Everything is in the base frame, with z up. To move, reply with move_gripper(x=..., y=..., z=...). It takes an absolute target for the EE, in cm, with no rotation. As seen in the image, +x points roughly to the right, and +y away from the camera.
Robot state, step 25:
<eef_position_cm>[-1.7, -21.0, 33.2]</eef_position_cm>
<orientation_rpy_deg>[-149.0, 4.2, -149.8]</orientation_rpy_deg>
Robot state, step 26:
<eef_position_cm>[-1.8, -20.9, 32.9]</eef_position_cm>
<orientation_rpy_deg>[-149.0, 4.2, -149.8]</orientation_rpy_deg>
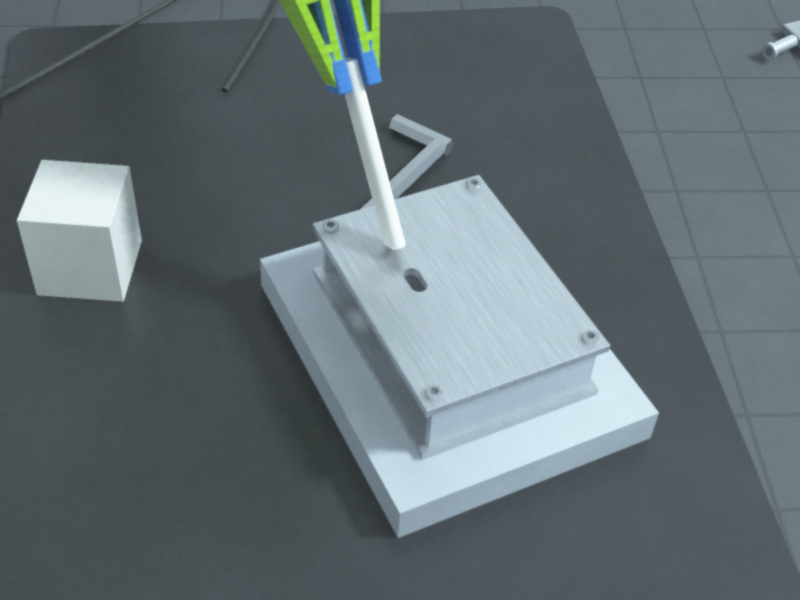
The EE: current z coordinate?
32.9
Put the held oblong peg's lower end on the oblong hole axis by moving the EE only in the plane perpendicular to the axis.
move_gripper(x=-0.9, y=-22.3, z=32.9)
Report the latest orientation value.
[-149.0, 4.2, -149.8]
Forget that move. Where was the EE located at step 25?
[-1.7, -21.0, 33.2]
